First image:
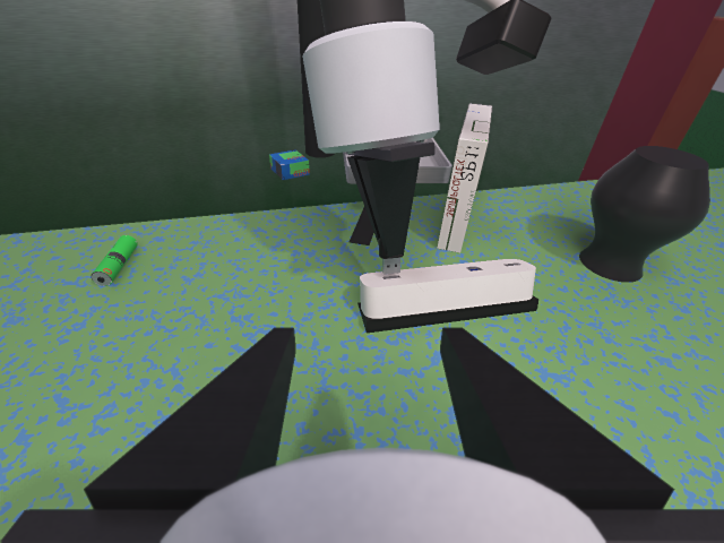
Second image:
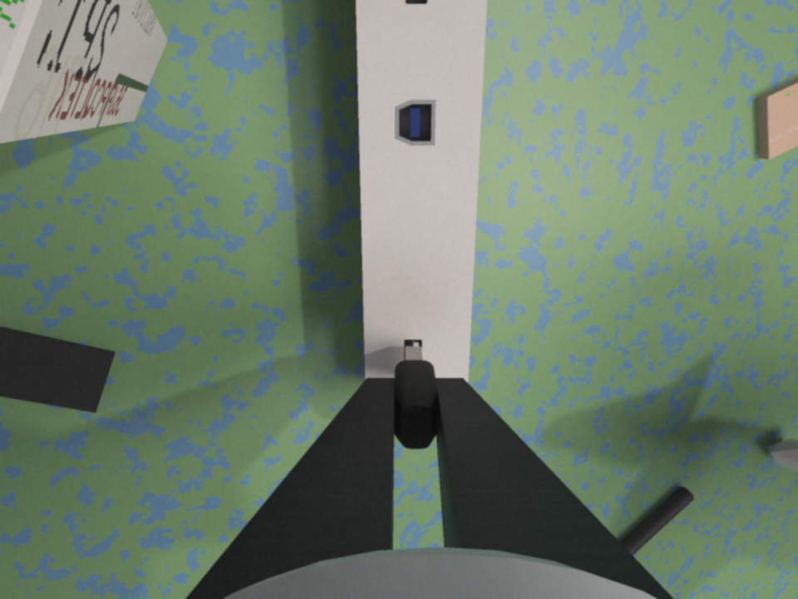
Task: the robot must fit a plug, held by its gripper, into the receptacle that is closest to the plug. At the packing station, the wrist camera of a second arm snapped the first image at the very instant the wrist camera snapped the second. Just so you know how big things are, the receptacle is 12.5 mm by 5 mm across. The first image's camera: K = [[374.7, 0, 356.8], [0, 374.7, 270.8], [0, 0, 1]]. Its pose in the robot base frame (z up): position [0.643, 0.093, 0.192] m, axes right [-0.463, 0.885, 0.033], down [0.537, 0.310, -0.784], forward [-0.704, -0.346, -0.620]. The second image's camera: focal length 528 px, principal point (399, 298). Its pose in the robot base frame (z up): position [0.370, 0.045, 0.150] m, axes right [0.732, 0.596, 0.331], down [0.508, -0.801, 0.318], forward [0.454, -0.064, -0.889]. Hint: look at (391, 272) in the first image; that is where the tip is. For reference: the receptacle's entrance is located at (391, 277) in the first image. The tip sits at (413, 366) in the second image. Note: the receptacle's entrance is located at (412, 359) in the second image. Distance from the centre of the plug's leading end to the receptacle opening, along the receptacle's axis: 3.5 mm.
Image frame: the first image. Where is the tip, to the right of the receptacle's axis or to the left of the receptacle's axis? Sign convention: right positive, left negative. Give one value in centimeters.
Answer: -0.02

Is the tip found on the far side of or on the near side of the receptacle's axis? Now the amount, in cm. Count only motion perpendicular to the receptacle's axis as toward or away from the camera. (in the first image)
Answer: 0.00 cm

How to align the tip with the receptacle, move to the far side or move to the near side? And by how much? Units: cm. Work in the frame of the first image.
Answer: 0.00 cm

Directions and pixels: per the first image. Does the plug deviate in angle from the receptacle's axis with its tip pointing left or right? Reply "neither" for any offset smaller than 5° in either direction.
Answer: neither
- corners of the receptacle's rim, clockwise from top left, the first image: (382, 277), (399, 275), (401, 277), (383, 279)
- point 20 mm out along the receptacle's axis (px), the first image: (391, 249)
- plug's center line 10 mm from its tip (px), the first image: (391, 259)
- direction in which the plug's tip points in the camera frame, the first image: [0.04, 0.94, 0.33]
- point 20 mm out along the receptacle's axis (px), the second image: (414, 396)
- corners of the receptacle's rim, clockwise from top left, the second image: (404, 339), (422, 339), (421, 379), (403, 379)
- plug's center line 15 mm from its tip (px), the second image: (414, 394)
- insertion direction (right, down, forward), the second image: [0.00, -0.34, 0.94]
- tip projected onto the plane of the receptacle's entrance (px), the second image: (412, 360)
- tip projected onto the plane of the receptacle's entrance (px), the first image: (391, 277)
